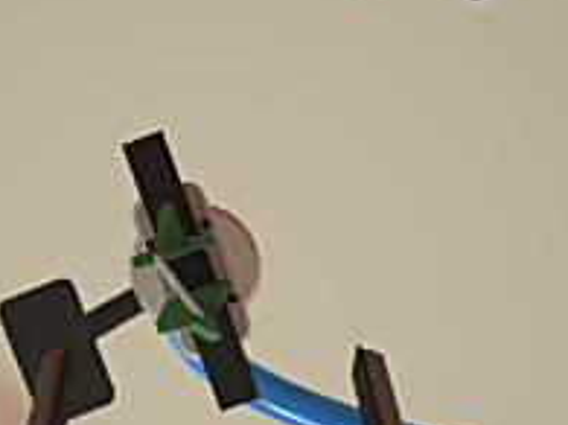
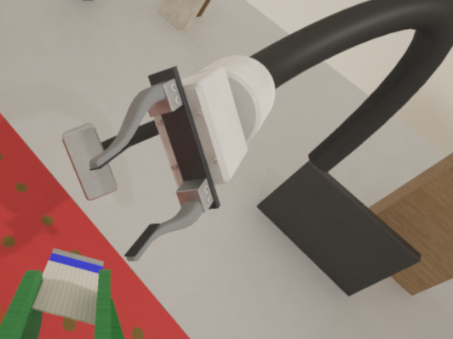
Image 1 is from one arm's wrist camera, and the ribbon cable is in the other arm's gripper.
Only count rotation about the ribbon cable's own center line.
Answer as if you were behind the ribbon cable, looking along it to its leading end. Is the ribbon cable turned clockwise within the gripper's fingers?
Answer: yes

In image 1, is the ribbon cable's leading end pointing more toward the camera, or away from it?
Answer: toward

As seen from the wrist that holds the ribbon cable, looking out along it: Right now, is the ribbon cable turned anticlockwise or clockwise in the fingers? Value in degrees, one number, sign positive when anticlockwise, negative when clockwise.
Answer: -16
